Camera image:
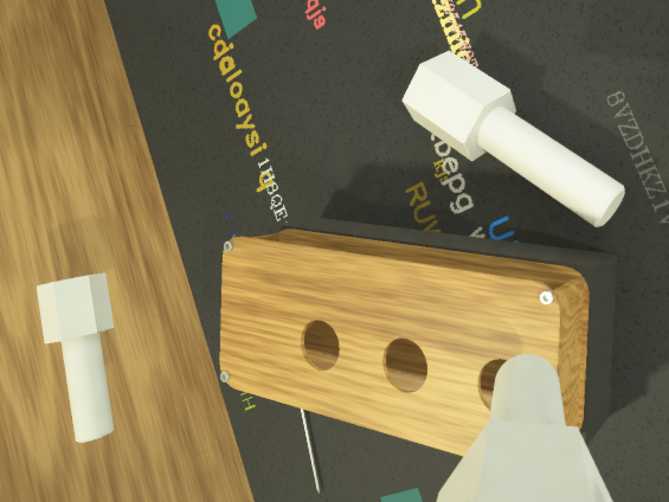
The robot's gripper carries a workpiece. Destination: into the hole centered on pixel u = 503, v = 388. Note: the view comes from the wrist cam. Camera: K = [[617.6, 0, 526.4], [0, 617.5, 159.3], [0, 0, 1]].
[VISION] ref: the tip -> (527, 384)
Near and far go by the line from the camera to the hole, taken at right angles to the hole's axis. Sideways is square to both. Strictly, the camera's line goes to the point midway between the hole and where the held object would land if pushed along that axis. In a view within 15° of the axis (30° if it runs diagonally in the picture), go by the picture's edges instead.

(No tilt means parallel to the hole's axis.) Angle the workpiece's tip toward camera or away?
toward
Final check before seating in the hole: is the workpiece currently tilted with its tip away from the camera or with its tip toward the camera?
It is tilted with its tip 20° away from the camera.
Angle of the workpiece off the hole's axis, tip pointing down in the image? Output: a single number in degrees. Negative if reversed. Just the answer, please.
-15
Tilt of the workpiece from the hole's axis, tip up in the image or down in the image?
up
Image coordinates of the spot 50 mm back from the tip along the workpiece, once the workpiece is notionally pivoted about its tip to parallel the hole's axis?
(452, 446)
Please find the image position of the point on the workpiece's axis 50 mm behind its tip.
(527, 451)
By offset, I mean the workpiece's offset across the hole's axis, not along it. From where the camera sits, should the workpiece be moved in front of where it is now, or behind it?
behind
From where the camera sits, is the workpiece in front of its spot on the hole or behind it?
in front
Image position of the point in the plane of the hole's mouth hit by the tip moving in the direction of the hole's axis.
(551, 364)
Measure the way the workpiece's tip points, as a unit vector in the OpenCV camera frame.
[0.00, 0.00, 1.00]
